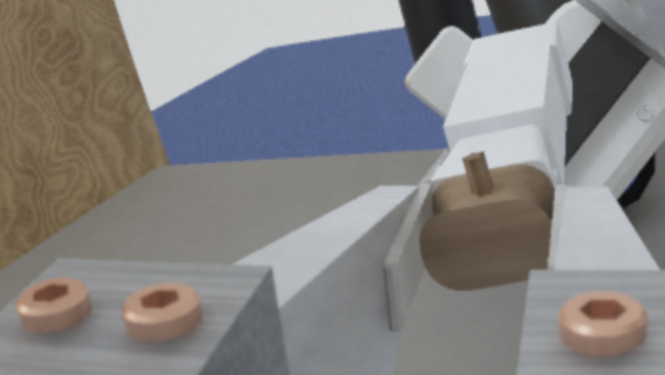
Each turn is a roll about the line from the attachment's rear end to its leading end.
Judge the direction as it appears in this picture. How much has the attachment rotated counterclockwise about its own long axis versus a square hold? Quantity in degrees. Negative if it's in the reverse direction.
12
